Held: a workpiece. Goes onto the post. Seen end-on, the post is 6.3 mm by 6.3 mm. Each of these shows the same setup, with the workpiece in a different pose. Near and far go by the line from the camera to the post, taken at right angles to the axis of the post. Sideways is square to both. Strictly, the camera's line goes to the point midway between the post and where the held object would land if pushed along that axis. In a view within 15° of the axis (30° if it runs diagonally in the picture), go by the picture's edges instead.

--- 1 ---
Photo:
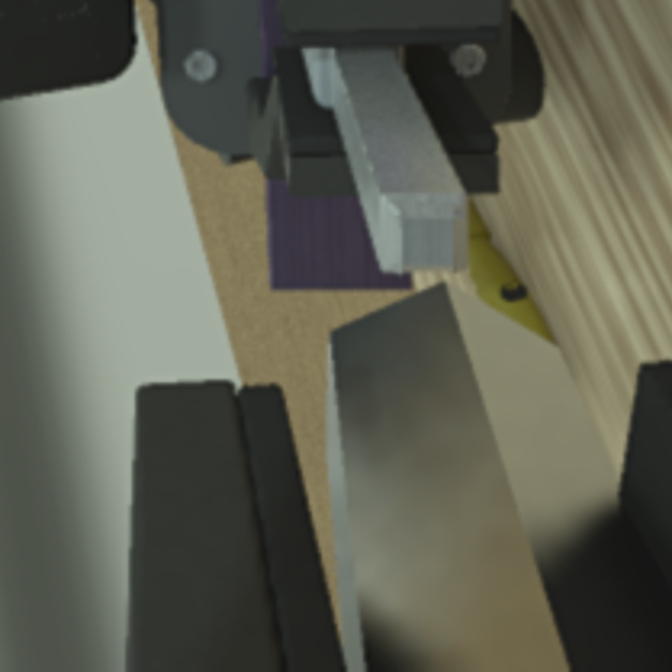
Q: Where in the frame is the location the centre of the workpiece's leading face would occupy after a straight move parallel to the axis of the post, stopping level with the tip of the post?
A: (390, 245)

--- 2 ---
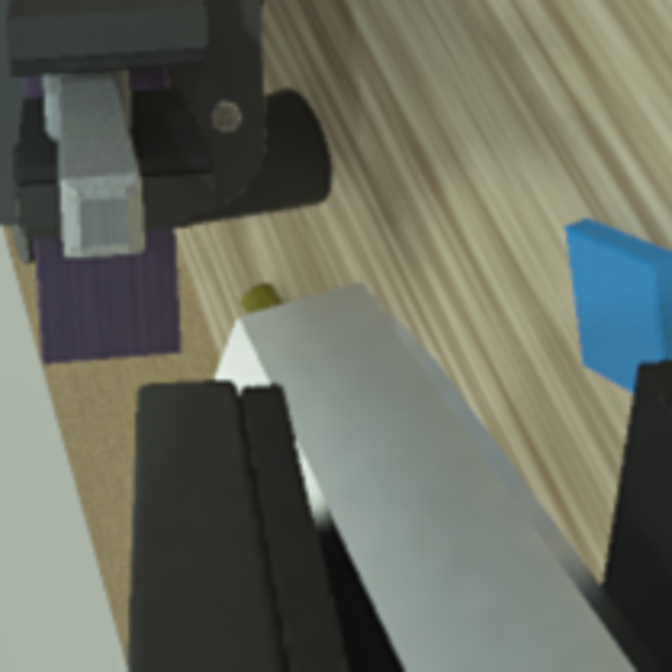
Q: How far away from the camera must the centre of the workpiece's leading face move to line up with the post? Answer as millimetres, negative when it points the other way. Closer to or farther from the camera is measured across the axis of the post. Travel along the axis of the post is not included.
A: -5.2
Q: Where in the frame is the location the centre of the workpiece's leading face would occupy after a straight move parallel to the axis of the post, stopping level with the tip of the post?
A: (247, 245)

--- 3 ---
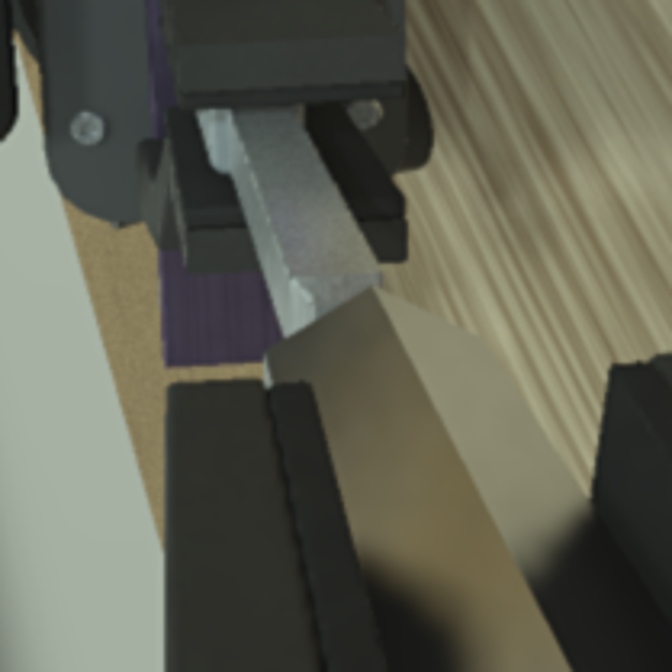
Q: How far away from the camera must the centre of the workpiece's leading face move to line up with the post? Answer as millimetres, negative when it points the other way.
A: 0.0
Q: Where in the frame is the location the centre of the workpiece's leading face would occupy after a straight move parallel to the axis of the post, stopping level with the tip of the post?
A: (343, 330)

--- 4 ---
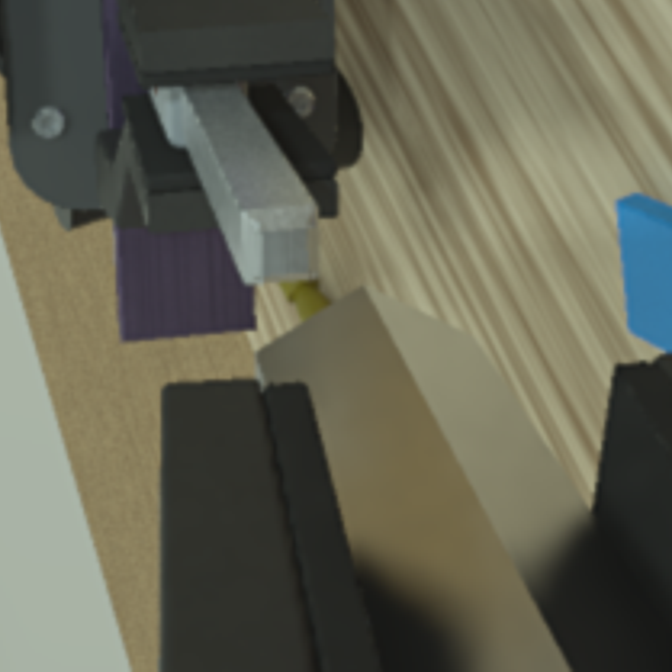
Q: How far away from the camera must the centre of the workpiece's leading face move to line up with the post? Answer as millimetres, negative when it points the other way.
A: 2.0
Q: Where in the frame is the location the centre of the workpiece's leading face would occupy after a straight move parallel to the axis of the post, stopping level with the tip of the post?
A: (274, 231)

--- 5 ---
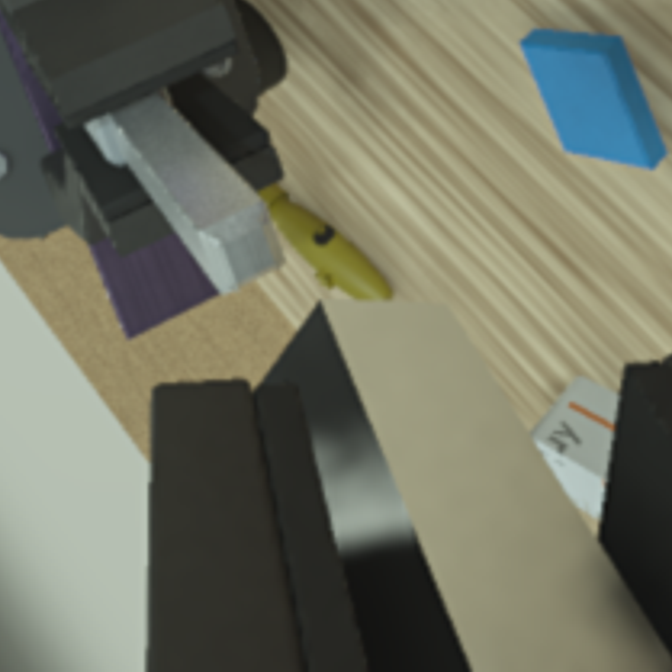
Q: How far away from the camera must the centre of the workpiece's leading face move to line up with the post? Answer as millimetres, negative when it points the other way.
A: 4.4
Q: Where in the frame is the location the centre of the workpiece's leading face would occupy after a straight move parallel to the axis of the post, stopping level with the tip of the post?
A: (219, 217)

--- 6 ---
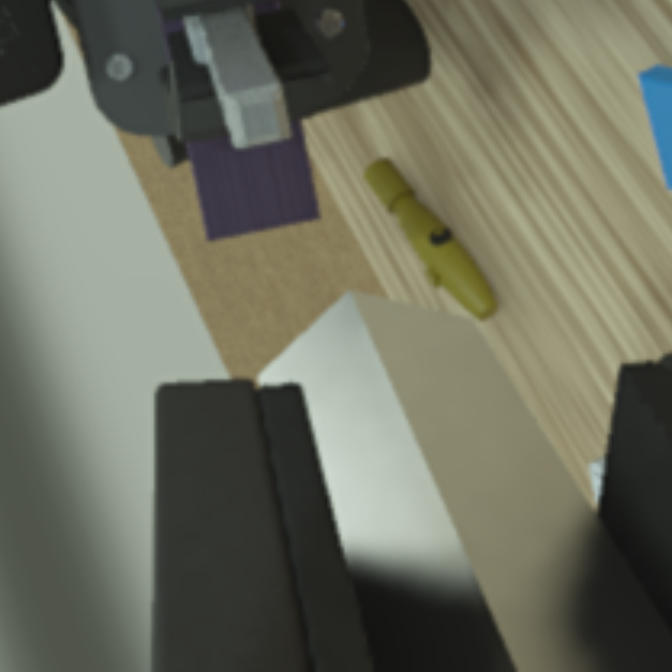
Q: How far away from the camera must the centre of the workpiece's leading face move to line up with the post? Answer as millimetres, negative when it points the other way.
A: 2.4
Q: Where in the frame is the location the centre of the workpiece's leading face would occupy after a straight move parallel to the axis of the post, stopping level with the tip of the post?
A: (254, 99)

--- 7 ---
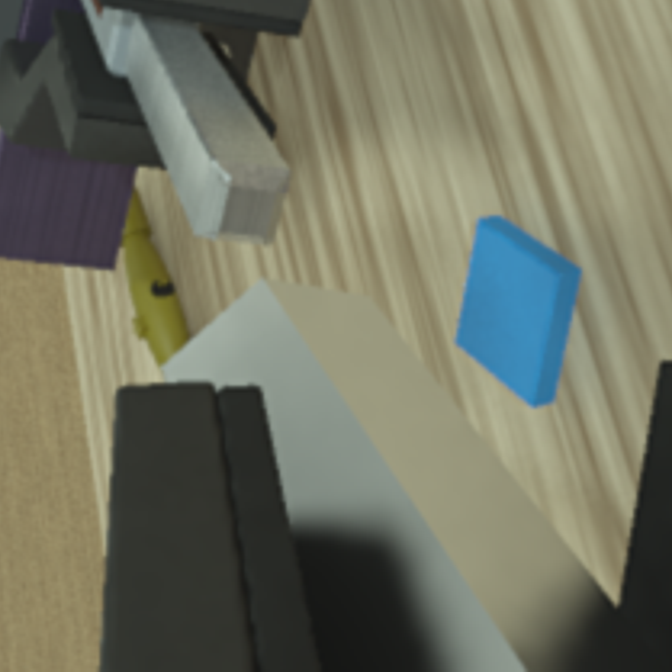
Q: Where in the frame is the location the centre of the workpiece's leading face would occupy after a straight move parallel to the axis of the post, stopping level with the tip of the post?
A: (204, 228)

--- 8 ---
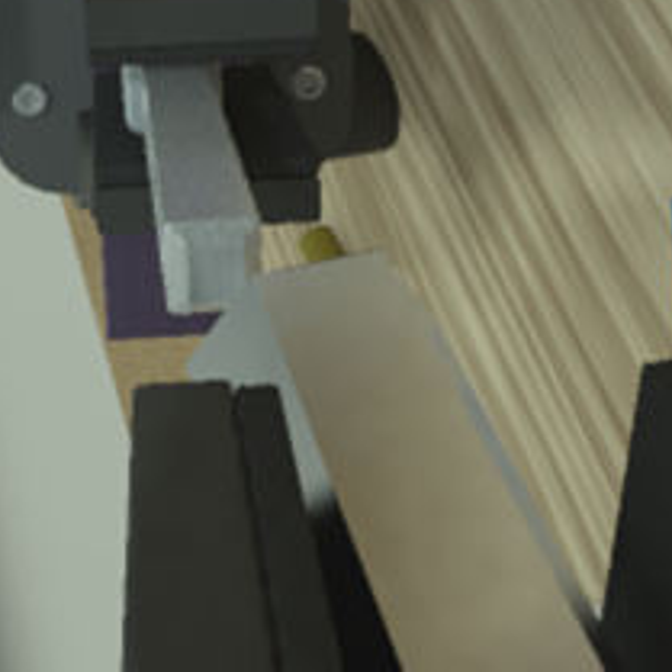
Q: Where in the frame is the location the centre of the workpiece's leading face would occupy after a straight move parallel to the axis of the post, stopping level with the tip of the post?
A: (285, 268)
